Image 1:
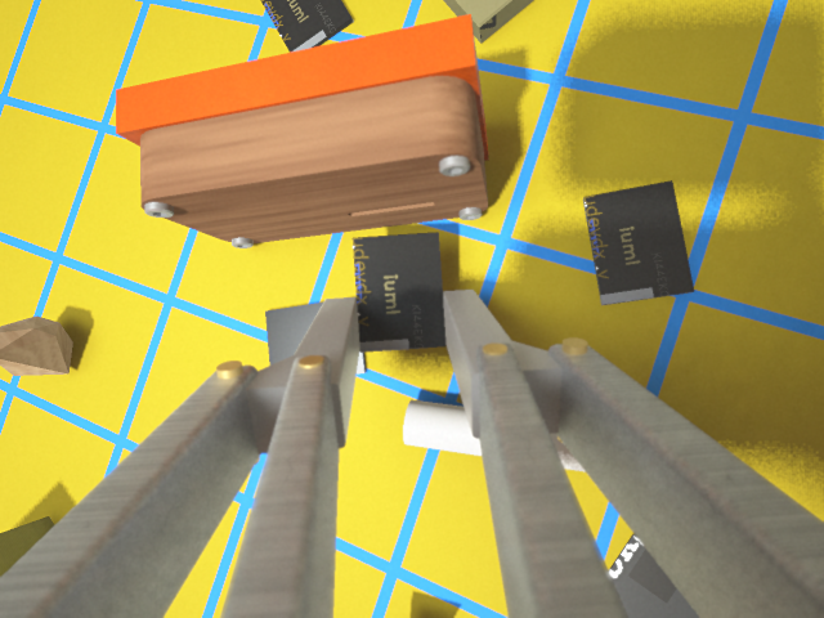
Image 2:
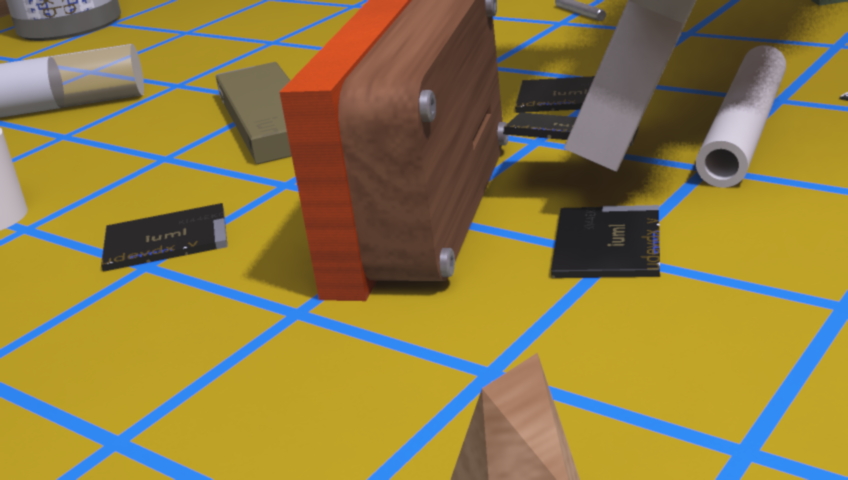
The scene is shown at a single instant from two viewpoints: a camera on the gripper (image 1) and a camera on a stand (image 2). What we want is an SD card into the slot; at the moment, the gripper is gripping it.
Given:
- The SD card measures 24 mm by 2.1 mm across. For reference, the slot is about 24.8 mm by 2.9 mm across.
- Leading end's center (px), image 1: (395, 235)
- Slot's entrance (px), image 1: (390, 209)
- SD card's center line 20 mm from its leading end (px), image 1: (400, 306)
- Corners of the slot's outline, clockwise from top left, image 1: (347, 213), (433, 202), (434, 205), (350, 216)
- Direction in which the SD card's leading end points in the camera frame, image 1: [-0.07, -1.00, -0.01]
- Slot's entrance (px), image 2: (482, 126)
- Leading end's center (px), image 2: (511, 122)
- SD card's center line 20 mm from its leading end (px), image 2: (588, 129)
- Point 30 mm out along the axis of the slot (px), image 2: (597, 123)
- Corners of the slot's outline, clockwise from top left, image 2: (490, 103), (491, 113), (473, 150), (472, 139)
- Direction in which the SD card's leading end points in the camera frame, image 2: [-0.97, -0.11, 0.23]
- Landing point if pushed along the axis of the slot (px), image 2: (482, 123)
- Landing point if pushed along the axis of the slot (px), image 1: (393, 208)
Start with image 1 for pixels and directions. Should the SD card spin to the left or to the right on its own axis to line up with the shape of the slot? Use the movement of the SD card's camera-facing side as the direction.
Left
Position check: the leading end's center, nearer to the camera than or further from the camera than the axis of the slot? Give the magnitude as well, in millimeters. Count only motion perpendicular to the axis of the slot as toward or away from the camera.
0.5 mm nearer
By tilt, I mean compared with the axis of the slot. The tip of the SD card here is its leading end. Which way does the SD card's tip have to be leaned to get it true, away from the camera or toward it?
Away
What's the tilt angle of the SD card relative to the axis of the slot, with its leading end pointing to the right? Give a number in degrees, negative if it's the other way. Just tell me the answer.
0
